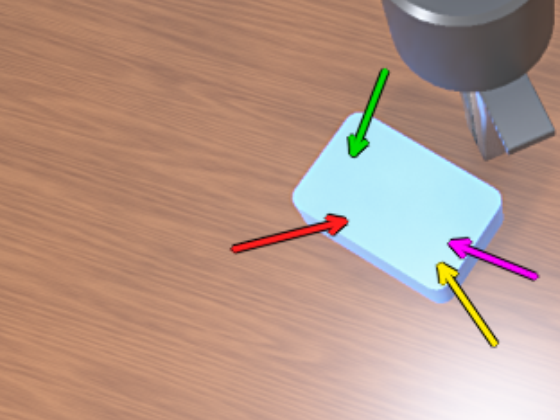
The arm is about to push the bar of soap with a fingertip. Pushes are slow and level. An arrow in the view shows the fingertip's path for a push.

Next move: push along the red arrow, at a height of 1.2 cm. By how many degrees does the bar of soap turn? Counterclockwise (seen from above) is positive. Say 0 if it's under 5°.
-7
